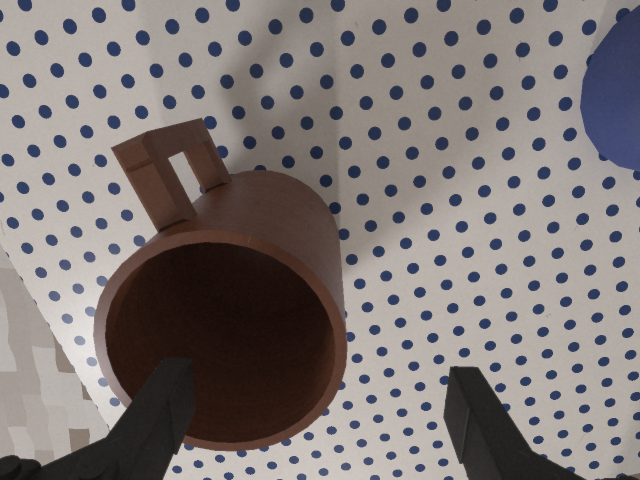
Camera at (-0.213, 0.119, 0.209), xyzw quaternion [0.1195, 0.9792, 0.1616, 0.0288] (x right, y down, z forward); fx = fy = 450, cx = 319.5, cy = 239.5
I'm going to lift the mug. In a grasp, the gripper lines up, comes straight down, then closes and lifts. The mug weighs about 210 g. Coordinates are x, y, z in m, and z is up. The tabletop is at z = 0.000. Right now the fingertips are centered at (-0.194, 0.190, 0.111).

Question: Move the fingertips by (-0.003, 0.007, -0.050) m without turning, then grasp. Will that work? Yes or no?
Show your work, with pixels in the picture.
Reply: Open fingertips: (245, 313) and (423, 318)
Their height above the table: 0.061 m
Way in: clear.
The fingers overlap it by 0.031 m from their tips.
Width at the pads: 0.005 m
Once gripped, the pads press on it about 5° from head-on.
Weight: about 210 g
Center of mass: (243, 266), 0.039 m horizontally from the middle of where it's gripped
The pads can hold that.
Answer: Yes

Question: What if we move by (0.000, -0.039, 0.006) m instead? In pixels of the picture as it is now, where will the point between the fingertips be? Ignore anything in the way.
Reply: (275, 258)

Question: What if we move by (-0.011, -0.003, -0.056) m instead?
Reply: (348, 279)
